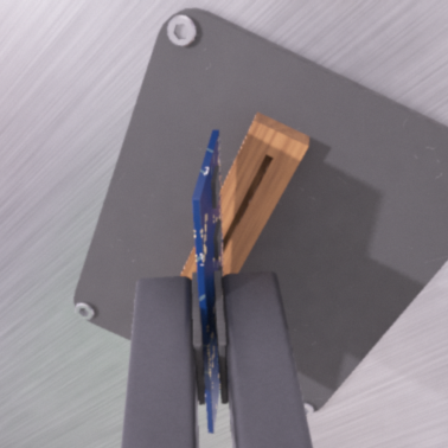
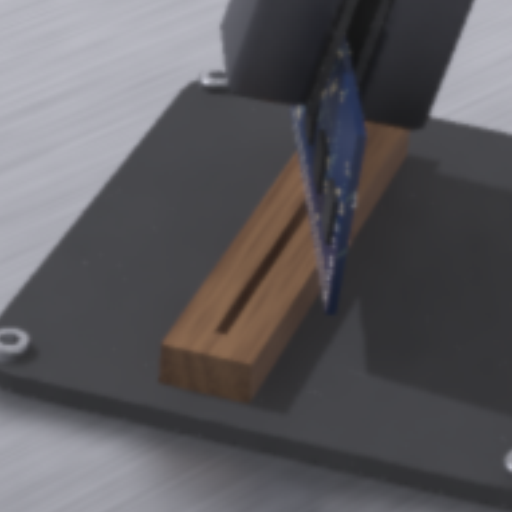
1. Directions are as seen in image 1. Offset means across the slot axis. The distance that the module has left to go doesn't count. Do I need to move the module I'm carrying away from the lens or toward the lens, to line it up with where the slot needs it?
I need to move it away from the lens.
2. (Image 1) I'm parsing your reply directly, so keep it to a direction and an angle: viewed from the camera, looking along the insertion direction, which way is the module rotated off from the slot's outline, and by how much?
counterclockwise 24°
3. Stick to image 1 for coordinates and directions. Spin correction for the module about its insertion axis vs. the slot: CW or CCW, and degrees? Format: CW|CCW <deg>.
CW 24
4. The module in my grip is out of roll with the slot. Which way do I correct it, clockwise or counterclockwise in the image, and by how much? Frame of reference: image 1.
Clockwise, by 24°.
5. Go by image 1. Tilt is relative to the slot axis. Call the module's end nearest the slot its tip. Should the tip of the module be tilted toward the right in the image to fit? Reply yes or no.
yes
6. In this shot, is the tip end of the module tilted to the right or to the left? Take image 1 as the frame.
It's tilted to the left.
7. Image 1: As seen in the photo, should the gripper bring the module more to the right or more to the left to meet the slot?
It should bring it more to the left.
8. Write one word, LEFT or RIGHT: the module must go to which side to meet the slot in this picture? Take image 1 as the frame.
LEFT
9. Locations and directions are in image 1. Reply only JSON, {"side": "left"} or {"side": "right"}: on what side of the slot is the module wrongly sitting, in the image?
{"side": "right"}
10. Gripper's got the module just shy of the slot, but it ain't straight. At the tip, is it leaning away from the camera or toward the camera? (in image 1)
Toward
